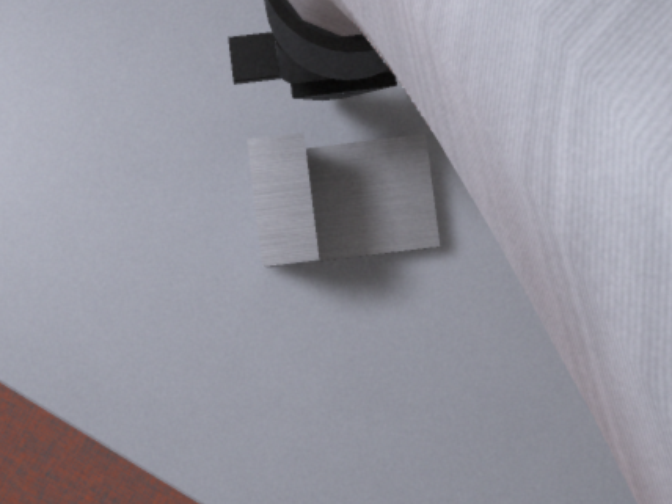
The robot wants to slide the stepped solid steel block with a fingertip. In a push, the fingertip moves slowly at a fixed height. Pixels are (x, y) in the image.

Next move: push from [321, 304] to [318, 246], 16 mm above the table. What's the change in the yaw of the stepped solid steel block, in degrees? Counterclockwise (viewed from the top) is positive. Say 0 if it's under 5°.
0
